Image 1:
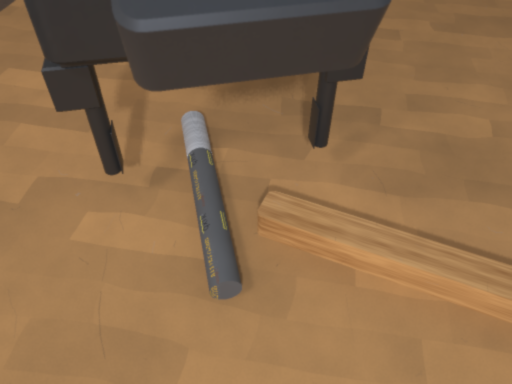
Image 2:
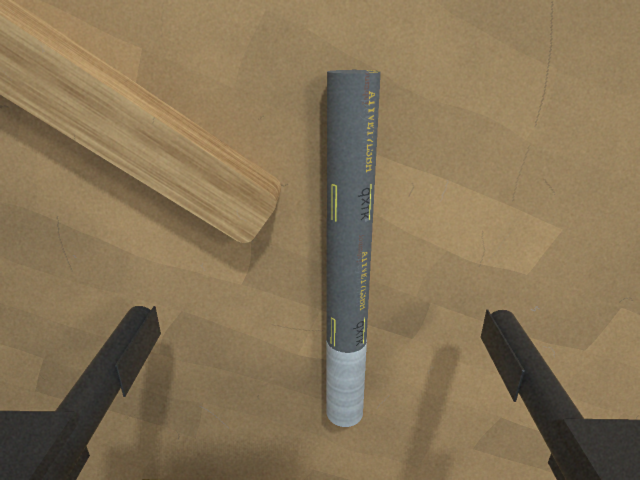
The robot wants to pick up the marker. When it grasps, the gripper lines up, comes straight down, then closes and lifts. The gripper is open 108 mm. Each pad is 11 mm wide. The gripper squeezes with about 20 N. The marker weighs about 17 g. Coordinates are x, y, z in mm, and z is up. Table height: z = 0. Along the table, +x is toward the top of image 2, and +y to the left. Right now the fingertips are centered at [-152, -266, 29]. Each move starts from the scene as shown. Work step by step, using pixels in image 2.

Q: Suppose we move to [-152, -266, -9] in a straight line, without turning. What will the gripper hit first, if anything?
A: Path of the gripper's tip: [320, 321] to [321, 265]
Height above the table: 29 mm to -9 mm
After 29 mm, a finger hits the table at [461, 266].
Answer: The table

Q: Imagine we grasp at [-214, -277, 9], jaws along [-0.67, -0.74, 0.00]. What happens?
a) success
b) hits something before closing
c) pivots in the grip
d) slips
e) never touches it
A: Open fingertips: [248, 345] and [427, 468]
Their height above the table: 9 mm
Way in: clear.
The fingers overlap it by 7 mm from their tips.
They meet a corner or a slope.
That's too steep for friction to hold.
Answer: d
